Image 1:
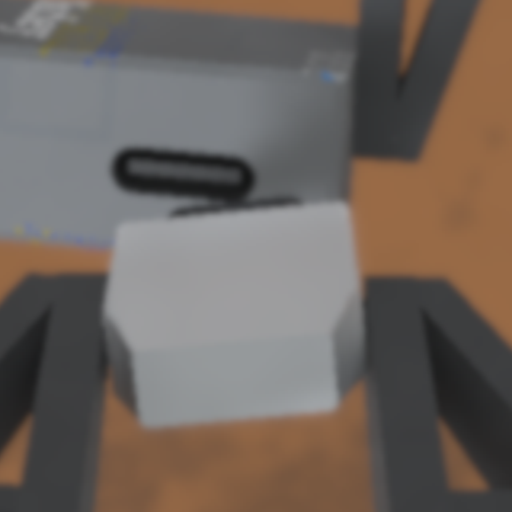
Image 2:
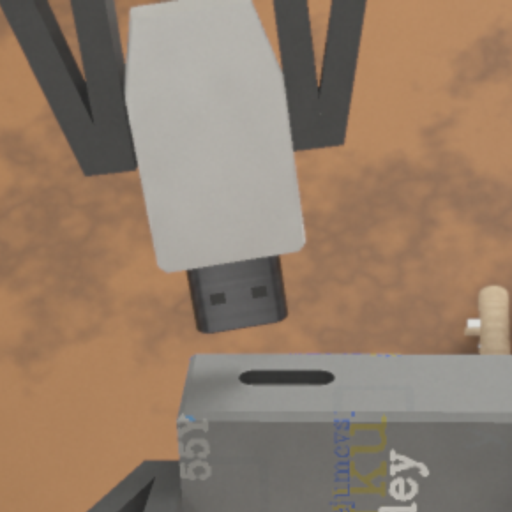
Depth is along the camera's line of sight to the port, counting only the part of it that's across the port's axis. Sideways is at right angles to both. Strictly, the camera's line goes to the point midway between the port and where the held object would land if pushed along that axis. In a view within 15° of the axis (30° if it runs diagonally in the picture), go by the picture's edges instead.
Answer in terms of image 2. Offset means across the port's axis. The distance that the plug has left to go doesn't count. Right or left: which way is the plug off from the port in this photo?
It's off to the left.

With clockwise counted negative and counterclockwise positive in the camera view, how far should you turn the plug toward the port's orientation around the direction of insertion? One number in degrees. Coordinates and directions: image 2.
-10°

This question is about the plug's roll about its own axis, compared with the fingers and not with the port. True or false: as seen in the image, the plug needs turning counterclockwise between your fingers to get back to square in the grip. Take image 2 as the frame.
False

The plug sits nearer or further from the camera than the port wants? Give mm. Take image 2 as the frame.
Further, 1.5 mm.

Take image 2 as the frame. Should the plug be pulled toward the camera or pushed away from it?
pulled

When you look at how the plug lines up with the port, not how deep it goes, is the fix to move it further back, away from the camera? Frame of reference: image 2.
No

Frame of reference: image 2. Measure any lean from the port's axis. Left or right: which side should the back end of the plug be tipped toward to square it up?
Right

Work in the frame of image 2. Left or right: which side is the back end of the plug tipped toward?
Left
